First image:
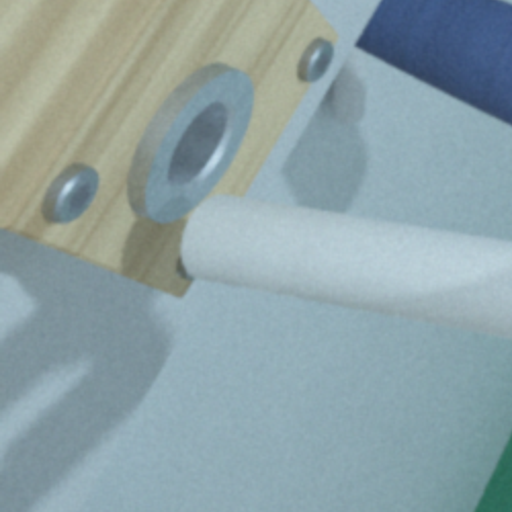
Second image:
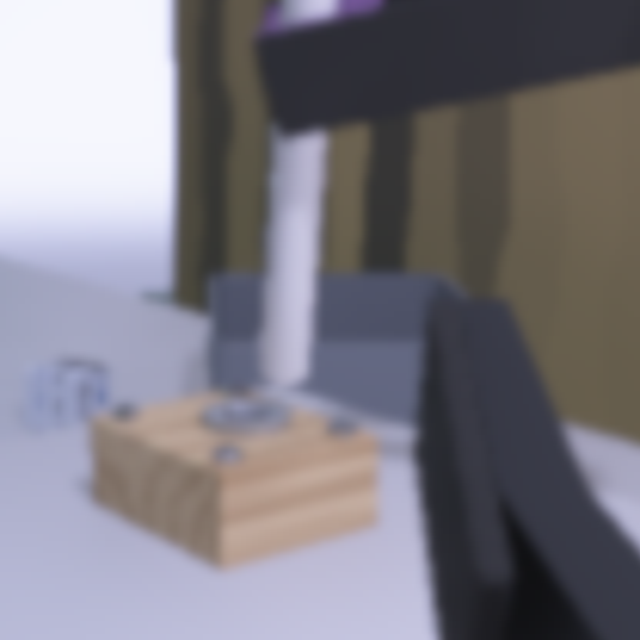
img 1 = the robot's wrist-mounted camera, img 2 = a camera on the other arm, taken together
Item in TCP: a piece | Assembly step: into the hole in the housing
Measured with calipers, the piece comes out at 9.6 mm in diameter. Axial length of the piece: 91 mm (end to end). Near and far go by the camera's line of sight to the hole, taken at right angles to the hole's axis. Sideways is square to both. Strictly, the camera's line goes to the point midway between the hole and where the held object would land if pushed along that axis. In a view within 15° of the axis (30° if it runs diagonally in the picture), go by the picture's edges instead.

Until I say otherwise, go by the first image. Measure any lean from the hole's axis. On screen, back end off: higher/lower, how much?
Higher, 11.2°
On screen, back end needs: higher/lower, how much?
Lower, 11.2°
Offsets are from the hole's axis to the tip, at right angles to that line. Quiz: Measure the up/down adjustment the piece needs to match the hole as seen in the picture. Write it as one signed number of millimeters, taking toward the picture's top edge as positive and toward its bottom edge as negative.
+8.6 mm
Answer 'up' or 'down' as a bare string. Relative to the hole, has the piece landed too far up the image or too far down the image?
down
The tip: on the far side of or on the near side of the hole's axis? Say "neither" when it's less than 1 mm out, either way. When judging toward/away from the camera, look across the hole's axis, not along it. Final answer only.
near side
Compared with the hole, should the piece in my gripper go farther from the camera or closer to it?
It should go farther from the camera.
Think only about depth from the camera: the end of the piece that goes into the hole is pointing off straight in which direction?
Away from the camera
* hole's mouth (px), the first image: [202, 146]
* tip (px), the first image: [213, 236]
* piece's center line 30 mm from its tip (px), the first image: [439, 276]
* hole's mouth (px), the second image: [247, 412]
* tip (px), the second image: [283, 371]
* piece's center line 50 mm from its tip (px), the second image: [298, 153]
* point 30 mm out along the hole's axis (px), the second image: [246, 268]
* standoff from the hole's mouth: 7.5 mm
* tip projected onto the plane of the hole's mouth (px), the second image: [283, 406]
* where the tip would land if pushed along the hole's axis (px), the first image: [155, 211]
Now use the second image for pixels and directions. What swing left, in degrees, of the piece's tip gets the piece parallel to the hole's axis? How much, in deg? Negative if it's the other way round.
-2.9
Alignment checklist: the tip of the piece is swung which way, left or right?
left
